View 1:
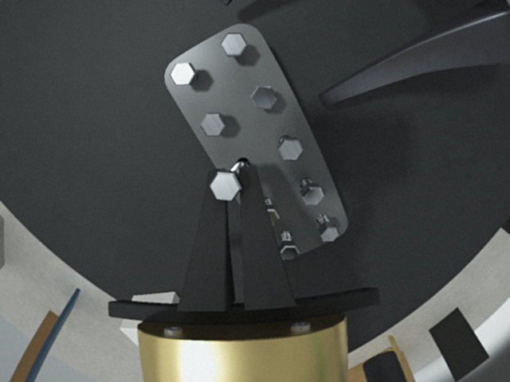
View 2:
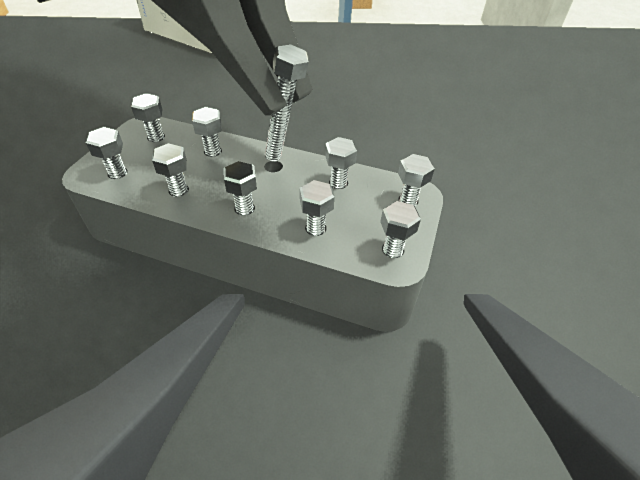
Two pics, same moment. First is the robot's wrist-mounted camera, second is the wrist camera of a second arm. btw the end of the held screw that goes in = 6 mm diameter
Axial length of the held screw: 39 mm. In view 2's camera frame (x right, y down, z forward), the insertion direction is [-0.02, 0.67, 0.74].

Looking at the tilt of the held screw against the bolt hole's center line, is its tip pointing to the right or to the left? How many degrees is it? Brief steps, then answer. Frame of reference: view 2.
Tip at [272, 156]
30 mm back along its center line: [286, 81]
If it were straight, that would be at [267, 76]
The difference has a component of 19.3 px to the right
At about 3.28 px/mm, that's 19.3 / 3.28 = 5.9 mm
Its back end leans asin(5.9 / 30) = 11° that way, so its tip points to the left
So: 11° left
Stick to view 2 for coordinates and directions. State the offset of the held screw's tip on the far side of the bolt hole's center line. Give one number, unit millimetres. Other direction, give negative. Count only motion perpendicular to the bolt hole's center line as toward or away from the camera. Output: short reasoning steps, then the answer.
View 2: tip at [272, 156], bolt hole at [273, 166]
View 1: tip at [242, 167], bolt hole at [243, 163]
Let g be the gap along the axis, d the offset away from view 2's camera, and s the offset to the right in view 2
s ≈ -0.1 mm
In view 2 it looks 3.5 mm out along the axis: 0.78 g + 0.62 d = 3.5
In view 1 it looks 1.8 mm out along the axis: 0.31 g + 0.81 d - 0.49 s = 1.8
Solving: g = 4.0 mm, d = 0.6 mm
So: 0.6
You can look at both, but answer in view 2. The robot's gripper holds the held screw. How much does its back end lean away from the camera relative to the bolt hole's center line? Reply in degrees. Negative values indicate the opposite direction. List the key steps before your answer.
Tip at [272, 156]
30 mm back along its center line: [286, 81]
If it were straight, that would be at [267, 76]
The difference has a component of 3.2 px nearer to the camera
At about 1.61 px/mm, that's 3.2 / 1.61 = 2.0 mm
Its back end leans asin(2.0 / 30) = 4° that way, so its tip points further from the camera
So: -4
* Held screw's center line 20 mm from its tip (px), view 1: [235, 175]
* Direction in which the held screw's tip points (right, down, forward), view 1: [0.10, -0.26, 0.96]
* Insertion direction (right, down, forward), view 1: [-0.02, -0.42, 0.91]
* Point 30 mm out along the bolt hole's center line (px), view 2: [268, 90]
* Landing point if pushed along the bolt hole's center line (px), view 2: [273, 165]
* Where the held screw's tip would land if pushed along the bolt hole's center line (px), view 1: [242, 164]
